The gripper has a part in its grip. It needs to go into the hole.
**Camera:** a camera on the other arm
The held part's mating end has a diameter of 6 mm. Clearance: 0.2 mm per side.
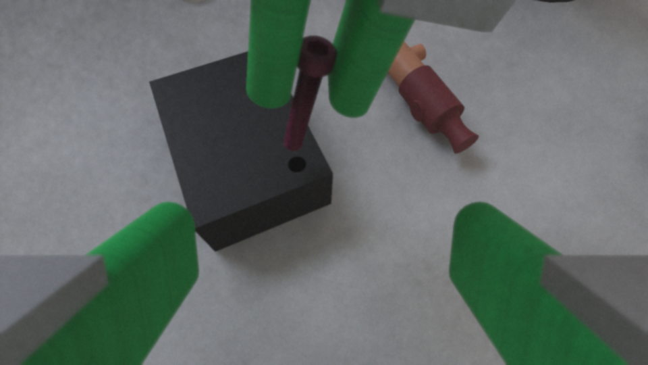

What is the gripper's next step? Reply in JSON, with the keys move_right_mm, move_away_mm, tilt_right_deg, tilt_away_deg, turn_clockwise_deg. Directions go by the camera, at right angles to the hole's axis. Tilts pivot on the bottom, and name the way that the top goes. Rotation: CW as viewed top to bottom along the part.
{"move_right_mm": 0.6, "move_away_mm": -1.5, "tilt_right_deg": -12, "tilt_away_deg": 1, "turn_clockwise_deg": 0}
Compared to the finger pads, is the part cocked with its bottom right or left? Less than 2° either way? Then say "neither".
neither
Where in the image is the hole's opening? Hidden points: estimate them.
(297, 164)
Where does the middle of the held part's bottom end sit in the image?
(292, 143)
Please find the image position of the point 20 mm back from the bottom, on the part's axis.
(303, 102)
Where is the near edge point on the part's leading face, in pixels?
(293, 151)
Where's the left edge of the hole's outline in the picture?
(287, 165)
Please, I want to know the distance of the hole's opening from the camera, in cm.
12.2 cm
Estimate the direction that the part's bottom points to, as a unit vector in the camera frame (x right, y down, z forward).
[-0.22, 0.46, 0.86]
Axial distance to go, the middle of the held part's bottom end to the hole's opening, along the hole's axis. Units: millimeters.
10.7 mm
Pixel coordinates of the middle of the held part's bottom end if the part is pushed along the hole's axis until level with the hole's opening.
(294, 160)
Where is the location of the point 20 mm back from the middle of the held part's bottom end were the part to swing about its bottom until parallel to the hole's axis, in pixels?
(287, 102)
